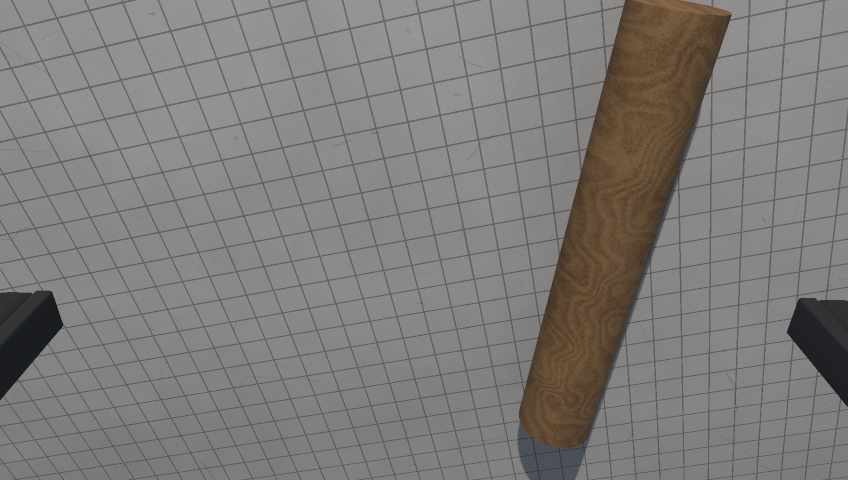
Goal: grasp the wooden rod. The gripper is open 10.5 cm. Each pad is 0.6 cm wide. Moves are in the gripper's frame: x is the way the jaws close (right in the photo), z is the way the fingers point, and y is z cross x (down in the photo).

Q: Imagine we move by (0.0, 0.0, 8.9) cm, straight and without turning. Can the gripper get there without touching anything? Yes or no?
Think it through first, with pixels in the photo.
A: Path of the gripper's tip: (424, 310) to (426, 116)
Height above the table: 10.4 cm to 1.4 cm
After 7.9 cm, a finger hits the wooden rod at (657, 138).
Answer: No

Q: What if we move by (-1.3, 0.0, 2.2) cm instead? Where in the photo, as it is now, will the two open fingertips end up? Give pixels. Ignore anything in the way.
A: (47, 234) and (650, 239)

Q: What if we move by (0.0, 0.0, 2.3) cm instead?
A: (127, 232) and (724, 237)

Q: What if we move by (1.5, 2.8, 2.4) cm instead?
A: (238, 351) and (764, 356)

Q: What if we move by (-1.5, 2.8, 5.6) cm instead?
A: (148, 269) and (579, 273)
